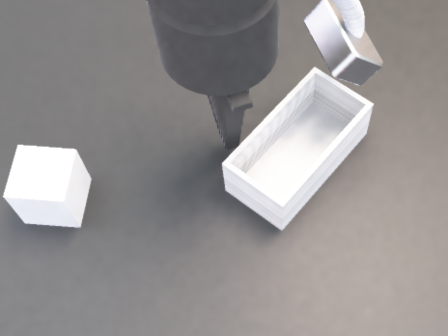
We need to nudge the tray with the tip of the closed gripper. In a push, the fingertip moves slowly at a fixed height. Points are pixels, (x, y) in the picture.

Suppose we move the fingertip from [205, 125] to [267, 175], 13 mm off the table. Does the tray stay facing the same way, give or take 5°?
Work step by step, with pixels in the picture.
In the picture, it goes mostly right.
The center of mass is at [298, 150].
The push's line passes below the center of mass.
Pushing right, below the center of mass, turns it counterclockwise.
Answer: No.
